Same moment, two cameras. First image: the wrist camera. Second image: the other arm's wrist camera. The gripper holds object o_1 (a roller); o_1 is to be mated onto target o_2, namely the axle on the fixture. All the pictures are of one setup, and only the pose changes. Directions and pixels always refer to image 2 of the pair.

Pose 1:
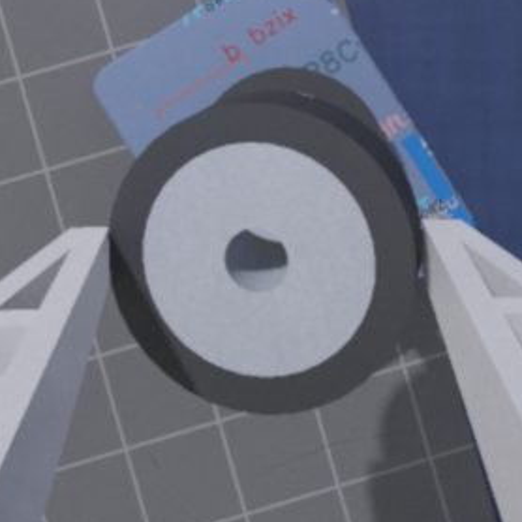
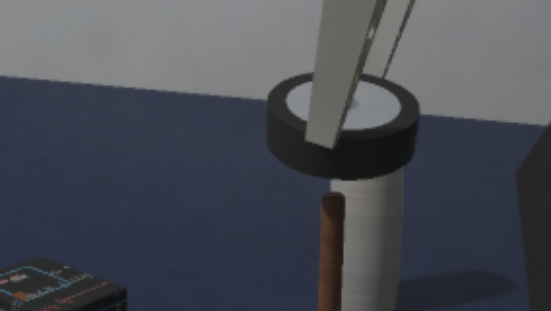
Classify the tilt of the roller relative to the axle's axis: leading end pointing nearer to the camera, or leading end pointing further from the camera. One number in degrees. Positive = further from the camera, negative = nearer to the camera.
14
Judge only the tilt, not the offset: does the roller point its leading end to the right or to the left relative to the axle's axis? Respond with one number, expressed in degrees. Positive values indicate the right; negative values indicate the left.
-2

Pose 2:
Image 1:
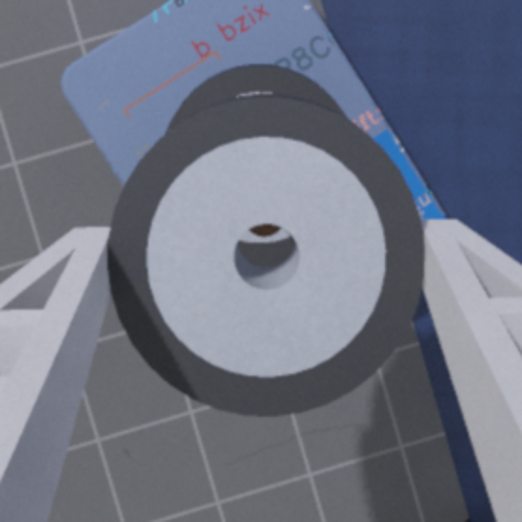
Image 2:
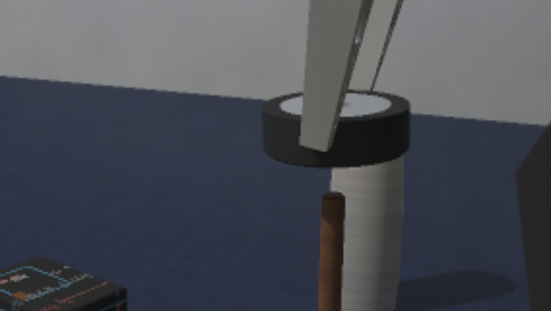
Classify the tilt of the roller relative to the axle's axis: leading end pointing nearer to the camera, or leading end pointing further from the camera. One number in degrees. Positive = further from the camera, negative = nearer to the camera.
0
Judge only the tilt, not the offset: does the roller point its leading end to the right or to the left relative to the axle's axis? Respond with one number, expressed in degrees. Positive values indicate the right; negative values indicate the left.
3

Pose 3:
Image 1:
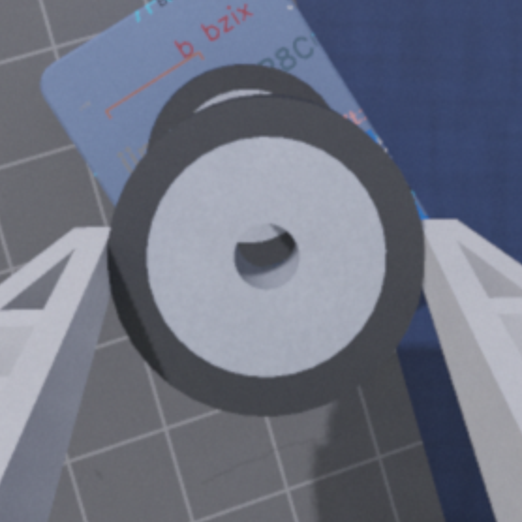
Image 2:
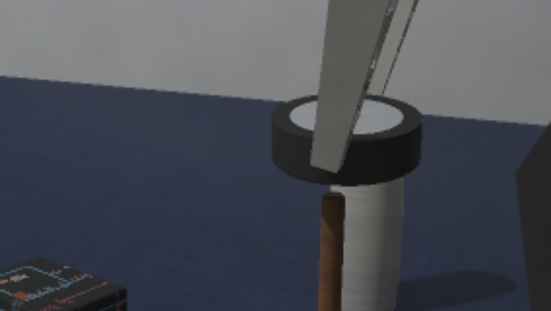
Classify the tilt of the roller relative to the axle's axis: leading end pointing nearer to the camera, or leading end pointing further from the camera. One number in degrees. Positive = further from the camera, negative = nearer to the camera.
6
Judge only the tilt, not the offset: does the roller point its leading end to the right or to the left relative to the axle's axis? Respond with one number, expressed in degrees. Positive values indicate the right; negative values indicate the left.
1
